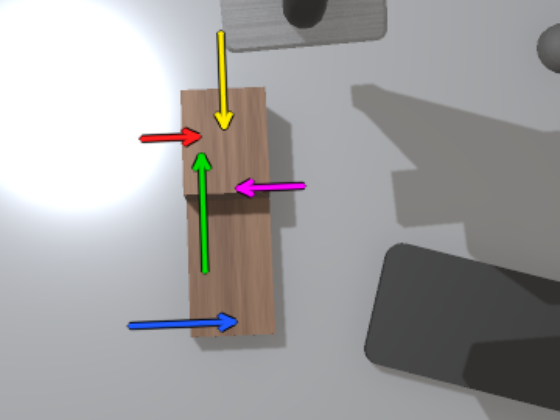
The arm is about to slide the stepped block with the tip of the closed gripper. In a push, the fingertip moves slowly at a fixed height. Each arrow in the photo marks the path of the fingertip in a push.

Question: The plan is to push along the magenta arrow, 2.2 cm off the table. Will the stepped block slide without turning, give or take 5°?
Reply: Yes

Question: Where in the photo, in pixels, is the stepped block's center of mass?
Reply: (227, 190)

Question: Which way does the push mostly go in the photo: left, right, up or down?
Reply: left

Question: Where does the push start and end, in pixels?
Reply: From (303, 185) to (239, 188)
